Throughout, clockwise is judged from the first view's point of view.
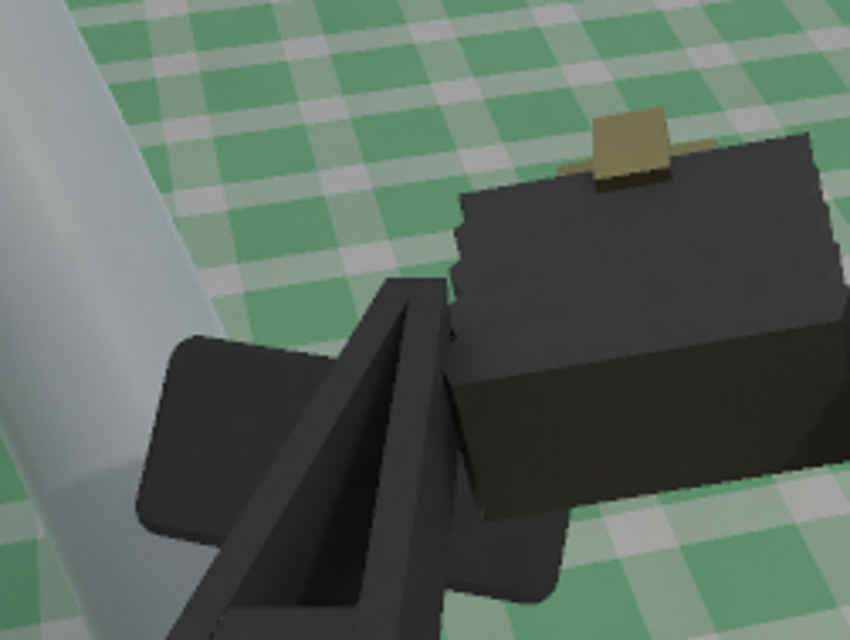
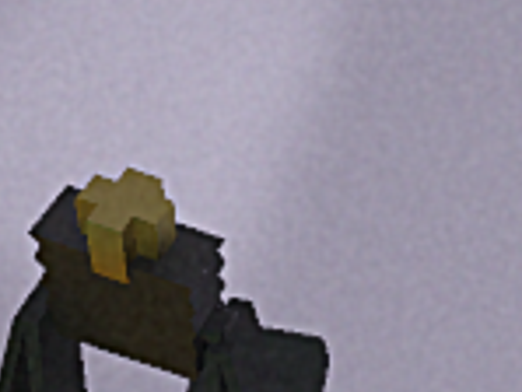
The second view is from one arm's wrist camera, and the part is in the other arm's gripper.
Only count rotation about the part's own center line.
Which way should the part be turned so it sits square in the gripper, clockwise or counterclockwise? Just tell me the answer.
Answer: Clockwise
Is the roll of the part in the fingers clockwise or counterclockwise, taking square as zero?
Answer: Counterclockwise
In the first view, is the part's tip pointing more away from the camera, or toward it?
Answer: Away
